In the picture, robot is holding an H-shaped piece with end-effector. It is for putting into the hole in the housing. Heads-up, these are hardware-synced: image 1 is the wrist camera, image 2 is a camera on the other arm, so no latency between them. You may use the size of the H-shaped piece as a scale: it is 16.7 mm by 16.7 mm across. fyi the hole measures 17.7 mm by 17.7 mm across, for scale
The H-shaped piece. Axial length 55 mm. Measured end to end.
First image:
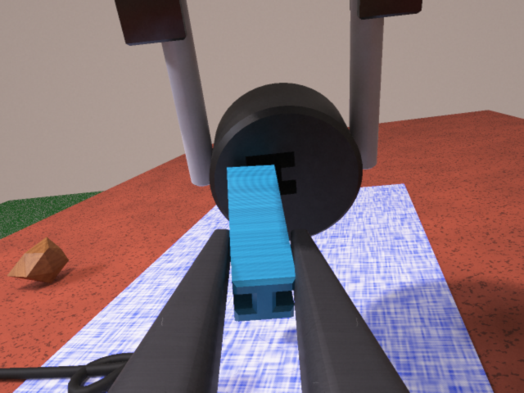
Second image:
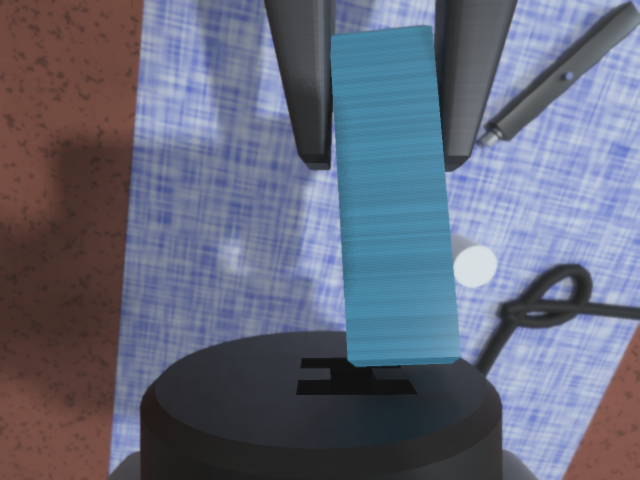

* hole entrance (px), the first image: (271, 175)
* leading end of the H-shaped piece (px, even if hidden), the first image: (250, 183)
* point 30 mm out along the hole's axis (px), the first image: (276, 220)
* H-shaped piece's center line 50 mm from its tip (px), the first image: (263, 289)
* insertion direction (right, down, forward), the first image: [-0.03, -0.52, 0.85]
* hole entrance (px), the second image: (352, 373)
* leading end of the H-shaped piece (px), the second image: (398, 356)
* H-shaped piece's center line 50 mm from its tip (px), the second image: (378, 77)
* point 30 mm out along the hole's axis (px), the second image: (351, 193)
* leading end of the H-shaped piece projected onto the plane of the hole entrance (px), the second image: (398, 371)
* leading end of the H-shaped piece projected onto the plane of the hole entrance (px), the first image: (250, 180)
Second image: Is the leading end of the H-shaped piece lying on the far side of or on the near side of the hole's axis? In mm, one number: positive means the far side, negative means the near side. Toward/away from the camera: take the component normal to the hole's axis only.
2.1
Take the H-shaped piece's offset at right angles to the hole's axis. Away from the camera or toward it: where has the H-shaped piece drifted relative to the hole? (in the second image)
Away from it
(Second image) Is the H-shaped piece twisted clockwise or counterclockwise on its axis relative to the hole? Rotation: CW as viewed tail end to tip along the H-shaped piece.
clockwise
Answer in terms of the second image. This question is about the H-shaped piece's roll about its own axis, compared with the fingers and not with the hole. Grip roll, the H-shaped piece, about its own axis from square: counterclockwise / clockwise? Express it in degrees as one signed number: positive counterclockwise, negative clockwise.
0
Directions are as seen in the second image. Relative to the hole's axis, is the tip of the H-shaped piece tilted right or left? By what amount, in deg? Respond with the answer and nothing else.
right, 4°
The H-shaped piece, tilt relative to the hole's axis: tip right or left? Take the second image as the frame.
right
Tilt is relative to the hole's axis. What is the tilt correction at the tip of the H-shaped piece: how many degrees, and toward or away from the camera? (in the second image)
7° away from the camera
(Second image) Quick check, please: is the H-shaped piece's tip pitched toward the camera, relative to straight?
Yes
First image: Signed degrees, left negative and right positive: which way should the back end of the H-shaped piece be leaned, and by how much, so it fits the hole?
-3°
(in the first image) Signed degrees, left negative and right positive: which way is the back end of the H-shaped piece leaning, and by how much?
+3°
